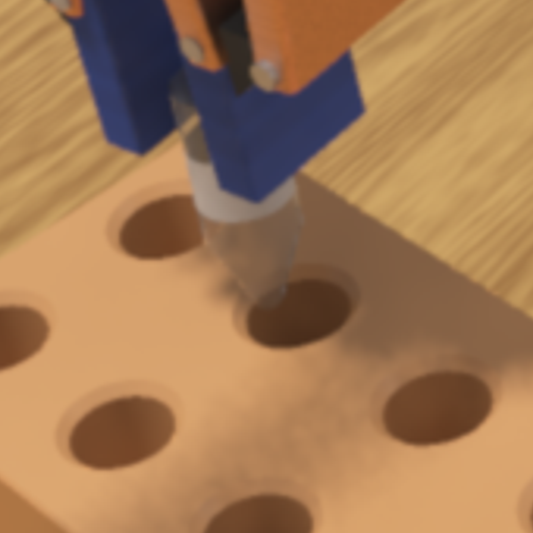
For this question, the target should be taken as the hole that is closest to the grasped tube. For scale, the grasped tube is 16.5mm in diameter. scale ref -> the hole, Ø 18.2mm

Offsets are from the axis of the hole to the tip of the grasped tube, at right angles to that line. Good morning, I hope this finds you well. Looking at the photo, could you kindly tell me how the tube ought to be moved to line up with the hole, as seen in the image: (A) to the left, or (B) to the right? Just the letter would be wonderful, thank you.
B

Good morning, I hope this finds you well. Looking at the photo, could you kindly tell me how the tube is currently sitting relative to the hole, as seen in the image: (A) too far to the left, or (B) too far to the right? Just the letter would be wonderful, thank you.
A

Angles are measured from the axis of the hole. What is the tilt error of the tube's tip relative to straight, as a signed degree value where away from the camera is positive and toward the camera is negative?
-4°

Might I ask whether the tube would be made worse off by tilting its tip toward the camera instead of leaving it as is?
Yes

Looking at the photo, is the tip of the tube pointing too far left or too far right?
It's pointing too far left.

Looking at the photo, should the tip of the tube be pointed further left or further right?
It should be pointed further right.

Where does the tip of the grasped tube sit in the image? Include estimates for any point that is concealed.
[269, 301]

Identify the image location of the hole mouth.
[295, 305]

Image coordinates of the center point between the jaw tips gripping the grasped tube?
[235, 127]

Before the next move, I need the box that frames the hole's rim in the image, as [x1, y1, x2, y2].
[242, 270, 349, 342]

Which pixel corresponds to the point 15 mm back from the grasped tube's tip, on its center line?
[253, 227]

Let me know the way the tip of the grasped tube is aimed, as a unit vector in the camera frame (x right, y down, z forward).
[0.18, 0.76, 0.63]

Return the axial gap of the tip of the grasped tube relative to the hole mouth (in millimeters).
1.7 mm

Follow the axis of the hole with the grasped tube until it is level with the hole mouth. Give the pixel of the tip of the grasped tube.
[271, 309]

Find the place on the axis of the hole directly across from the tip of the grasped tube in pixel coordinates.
[293, 298]

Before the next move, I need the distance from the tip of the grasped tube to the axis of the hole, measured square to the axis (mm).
4.1 mm
